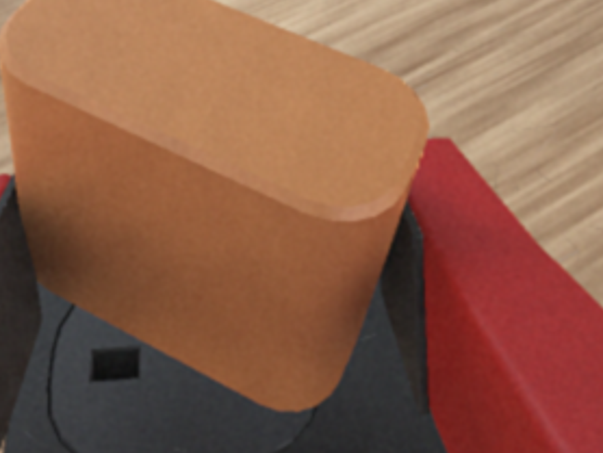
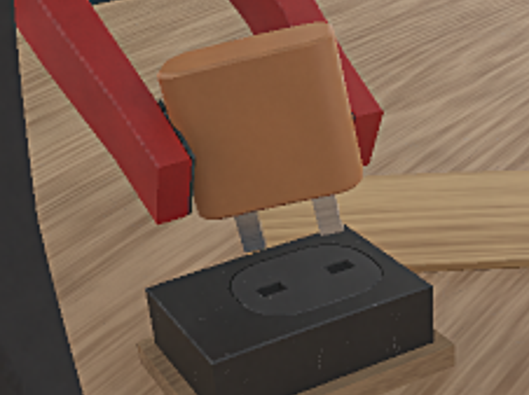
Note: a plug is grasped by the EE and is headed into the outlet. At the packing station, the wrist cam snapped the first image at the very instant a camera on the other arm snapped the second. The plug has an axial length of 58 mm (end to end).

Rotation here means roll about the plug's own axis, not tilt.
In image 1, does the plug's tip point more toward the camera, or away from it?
Away
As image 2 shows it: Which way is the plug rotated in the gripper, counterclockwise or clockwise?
Clockwise
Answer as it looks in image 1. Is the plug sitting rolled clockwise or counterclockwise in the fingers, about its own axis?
Clockwise
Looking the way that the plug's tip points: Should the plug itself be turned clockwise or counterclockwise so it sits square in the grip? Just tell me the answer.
Counterclockwise
